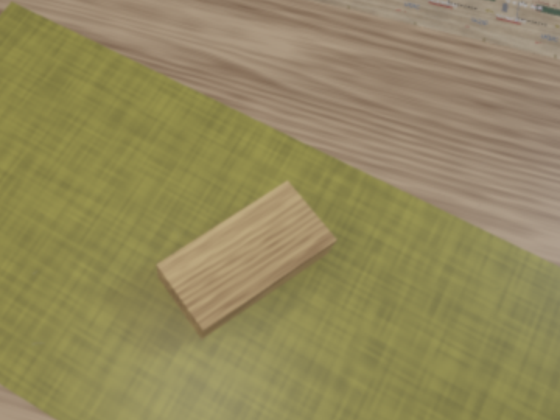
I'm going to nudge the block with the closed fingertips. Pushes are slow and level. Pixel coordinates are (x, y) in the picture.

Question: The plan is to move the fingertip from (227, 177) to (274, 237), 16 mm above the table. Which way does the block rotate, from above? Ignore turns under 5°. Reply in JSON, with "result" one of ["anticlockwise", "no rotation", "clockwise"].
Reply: {"result": "clockwise"}

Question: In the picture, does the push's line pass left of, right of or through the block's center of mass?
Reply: Right of it

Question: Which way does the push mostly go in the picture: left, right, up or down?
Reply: down
